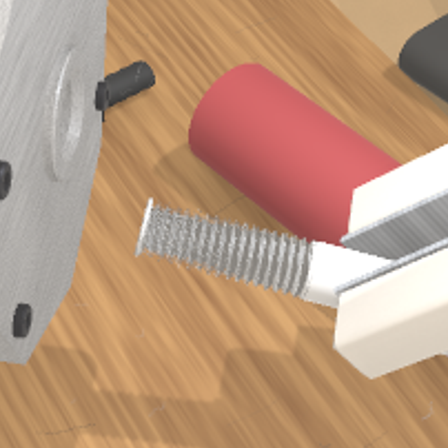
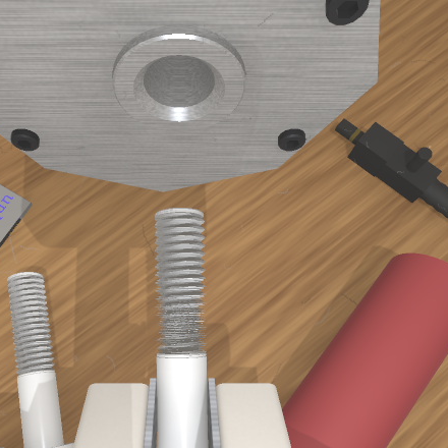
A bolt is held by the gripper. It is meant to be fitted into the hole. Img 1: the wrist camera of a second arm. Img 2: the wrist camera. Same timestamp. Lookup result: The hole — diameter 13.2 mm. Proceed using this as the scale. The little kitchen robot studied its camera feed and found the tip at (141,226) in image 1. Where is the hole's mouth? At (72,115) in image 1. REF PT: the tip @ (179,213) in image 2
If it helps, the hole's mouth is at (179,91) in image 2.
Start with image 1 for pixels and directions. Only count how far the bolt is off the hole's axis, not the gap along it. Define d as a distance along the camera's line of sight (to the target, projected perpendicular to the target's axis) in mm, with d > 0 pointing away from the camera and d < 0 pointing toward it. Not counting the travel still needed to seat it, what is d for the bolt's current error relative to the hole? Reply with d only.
18
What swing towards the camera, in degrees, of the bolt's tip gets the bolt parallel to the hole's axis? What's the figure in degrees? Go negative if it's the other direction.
-9
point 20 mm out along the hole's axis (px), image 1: (183,129)
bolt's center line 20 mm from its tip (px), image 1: (242,252)
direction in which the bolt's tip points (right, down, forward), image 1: [-0.97, -0.25, -0.06]
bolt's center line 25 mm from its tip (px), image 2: (180,319)
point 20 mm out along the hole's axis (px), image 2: (178,190)
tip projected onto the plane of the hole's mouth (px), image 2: (179,169)
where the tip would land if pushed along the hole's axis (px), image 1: (81,218)
